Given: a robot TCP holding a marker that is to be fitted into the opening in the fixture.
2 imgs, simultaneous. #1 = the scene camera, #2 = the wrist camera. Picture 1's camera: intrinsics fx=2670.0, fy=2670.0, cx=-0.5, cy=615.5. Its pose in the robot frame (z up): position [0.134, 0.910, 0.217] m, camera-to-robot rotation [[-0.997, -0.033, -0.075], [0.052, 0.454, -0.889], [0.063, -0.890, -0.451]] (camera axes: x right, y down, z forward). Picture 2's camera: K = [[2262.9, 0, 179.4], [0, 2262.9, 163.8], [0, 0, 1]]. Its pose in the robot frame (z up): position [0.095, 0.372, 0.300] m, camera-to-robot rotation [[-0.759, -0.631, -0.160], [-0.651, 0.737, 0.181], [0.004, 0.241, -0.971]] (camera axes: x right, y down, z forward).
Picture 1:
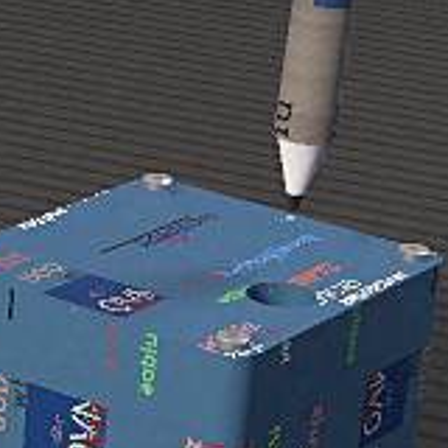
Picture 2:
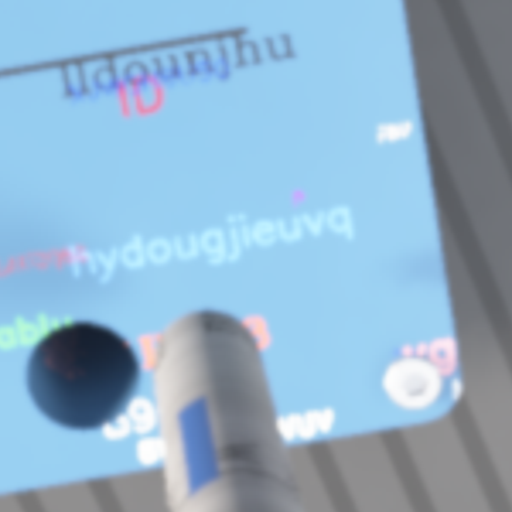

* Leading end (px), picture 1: (292, 210)
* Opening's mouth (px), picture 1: (282, 295)
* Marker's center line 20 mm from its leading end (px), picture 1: (308, 107)
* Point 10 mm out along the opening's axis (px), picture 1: (288, 243)
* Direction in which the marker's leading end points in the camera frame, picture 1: [-0.10, 0.90, 0.42]
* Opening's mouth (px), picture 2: (83, 376)
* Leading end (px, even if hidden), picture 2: (198, 319)
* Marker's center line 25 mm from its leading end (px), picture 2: (213, 396)
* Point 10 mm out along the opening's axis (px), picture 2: (80, 405)
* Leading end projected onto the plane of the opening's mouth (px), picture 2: (197, 290)
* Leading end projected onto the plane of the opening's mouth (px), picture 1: (286, 265)

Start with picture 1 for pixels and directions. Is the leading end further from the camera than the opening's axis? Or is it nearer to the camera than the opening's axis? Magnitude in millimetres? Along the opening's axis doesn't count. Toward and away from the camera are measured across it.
17 mm further

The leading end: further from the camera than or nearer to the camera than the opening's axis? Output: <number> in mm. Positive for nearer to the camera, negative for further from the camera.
-17

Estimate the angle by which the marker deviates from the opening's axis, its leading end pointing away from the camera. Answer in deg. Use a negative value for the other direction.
-2

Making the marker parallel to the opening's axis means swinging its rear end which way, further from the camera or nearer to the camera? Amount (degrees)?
2° nearer

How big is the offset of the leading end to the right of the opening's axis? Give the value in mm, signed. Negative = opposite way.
0
